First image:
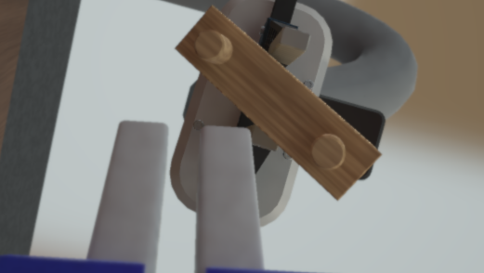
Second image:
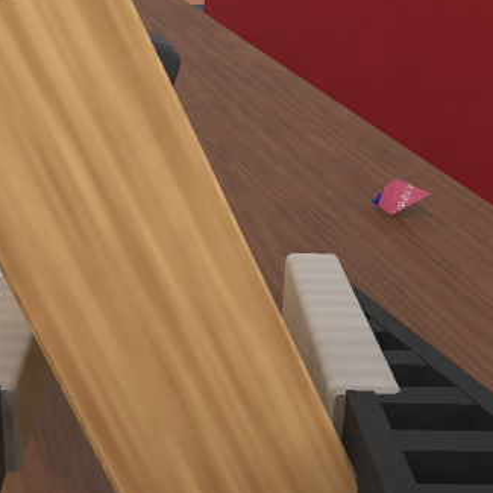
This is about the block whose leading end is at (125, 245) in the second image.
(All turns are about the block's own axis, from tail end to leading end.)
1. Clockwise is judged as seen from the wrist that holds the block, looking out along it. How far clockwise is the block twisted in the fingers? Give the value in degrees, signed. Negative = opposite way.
-26.5
